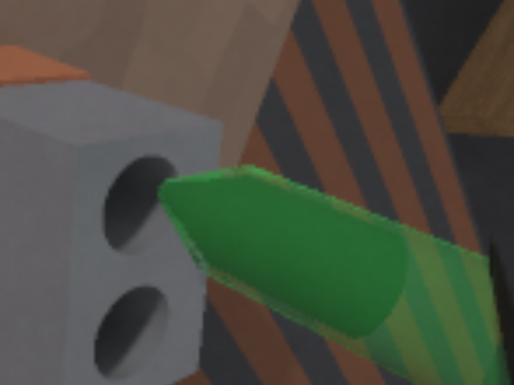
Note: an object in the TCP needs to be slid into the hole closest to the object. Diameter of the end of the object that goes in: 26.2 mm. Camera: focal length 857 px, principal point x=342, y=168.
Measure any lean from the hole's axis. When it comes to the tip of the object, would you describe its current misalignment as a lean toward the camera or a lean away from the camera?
Away

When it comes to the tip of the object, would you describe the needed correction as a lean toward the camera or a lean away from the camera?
Toward

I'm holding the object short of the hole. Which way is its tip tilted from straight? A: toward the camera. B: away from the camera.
B

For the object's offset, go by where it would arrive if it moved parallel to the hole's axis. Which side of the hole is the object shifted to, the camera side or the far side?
The camera side, 10.5 mm.

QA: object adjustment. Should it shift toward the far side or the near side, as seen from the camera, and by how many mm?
Far side, 10.5 mm

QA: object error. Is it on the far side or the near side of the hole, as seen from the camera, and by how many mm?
Near side, 10.5 mm

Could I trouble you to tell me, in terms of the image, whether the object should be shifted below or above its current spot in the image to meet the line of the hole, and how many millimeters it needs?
Below, 5.4 mm

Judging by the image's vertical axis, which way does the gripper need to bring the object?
Down

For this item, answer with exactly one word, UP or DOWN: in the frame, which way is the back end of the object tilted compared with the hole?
DOWN
